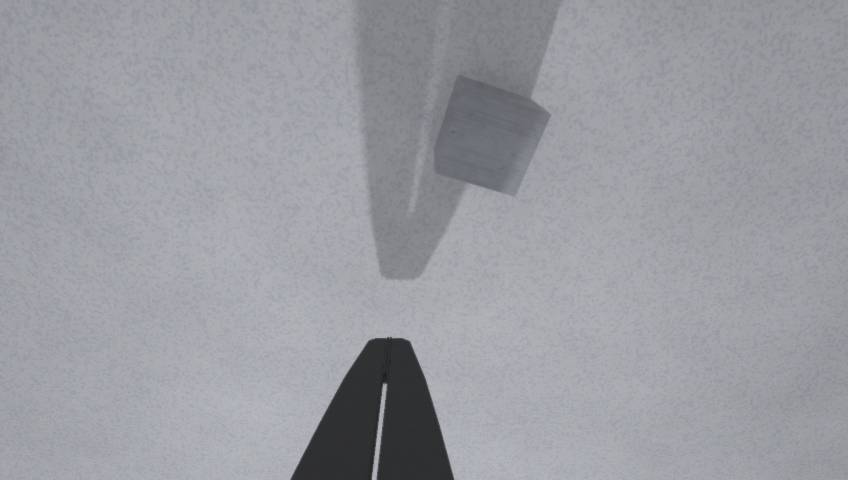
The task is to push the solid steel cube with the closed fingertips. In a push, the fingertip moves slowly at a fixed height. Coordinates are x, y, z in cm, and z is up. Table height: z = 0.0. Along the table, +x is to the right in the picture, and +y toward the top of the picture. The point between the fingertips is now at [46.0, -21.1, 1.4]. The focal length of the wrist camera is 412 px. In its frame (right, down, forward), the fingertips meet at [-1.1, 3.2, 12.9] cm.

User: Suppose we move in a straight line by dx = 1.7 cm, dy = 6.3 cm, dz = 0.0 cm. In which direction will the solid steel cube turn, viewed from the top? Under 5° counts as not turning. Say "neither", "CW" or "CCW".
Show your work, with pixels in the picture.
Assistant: The push goes from [389, 342] to [451, 144].
In the picture, it goes mostly up.
The center of mass is at [485, 133]. Projected to the push's height, it's at [487, 137].
The push's line passes left of the center of mass.
Pushing up, left of the center of mass, turns it clockwise.
Answer: CW
